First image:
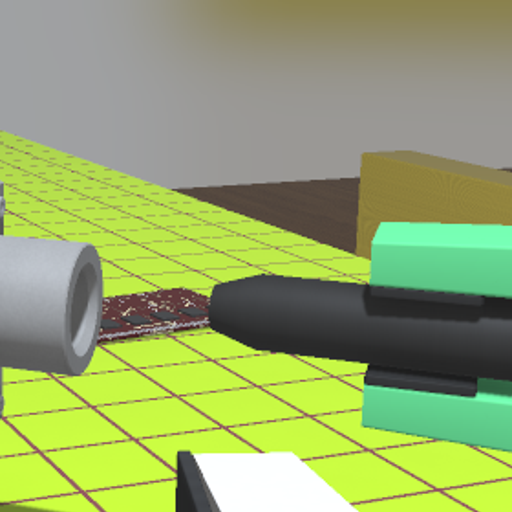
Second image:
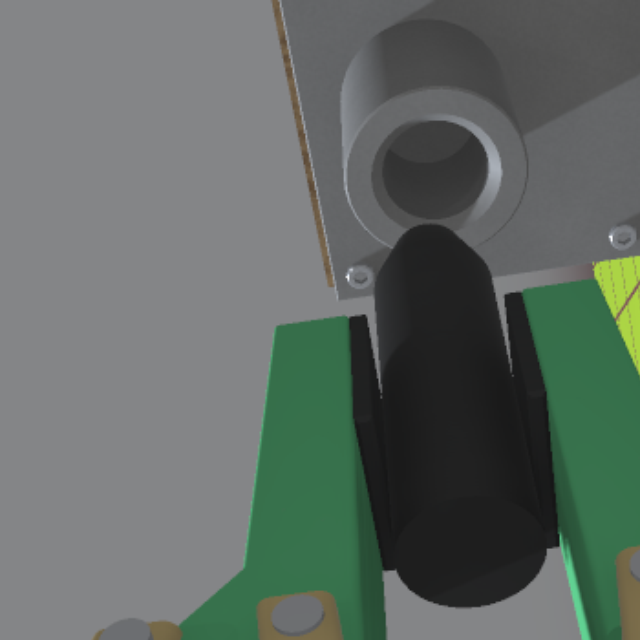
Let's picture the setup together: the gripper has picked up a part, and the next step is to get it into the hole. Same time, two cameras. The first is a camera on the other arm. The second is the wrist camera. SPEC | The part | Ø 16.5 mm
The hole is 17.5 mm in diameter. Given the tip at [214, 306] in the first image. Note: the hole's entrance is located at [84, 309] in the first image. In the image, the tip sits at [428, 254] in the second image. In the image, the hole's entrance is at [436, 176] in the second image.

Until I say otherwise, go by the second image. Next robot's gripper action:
Tilt the part's back end 2.3° nearer to the camera, pivoting on its tip. Shift the part 3.1 mm to the right and 2.0 mm further from the camera. Then push it straight in.
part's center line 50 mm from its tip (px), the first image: [456, 333]
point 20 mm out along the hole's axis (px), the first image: [171, 318]
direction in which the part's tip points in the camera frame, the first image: [-0.91, -0.07, 0.40]
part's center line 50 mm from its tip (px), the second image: [460, 479]
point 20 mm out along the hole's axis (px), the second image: [446, 233]
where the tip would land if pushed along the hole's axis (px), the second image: [415, 168]
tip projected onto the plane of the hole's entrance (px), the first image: [87, 294]
